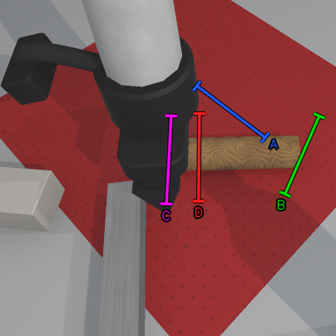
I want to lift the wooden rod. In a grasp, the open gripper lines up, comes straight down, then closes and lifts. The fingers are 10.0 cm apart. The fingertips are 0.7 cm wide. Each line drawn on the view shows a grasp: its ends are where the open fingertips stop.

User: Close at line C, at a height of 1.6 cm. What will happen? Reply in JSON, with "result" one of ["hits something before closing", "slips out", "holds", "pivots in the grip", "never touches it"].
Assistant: {"result": "holds"}
